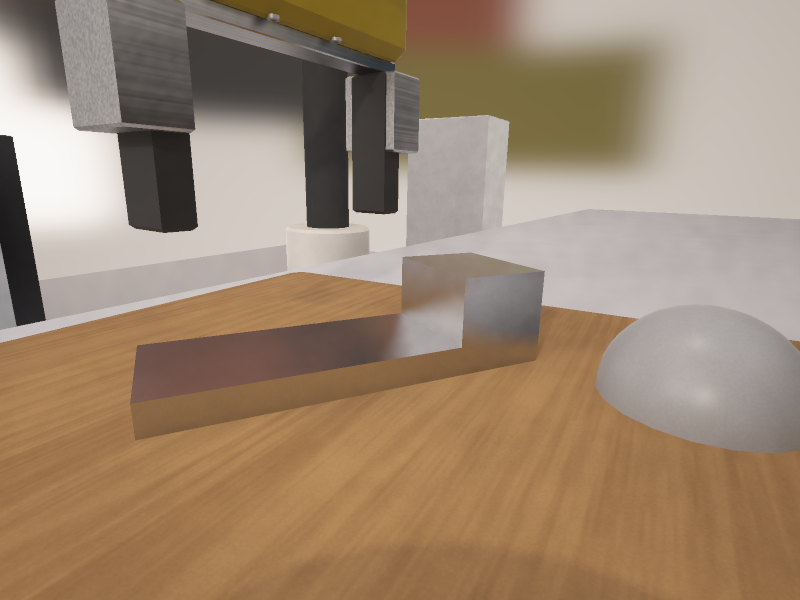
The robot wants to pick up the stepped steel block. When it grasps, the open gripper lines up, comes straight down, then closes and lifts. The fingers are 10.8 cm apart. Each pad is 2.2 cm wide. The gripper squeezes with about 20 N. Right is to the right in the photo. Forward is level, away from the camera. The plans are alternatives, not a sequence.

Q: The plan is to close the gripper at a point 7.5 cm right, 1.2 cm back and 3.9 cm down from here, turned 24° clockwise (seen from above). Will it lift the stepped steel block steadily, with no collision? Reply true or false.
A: true

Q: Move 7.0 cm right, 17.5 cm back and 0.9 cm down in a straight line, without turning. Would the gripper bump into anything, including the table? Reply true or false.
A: false

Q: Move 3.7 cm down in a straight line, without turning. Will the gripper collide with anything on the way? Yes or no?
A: No
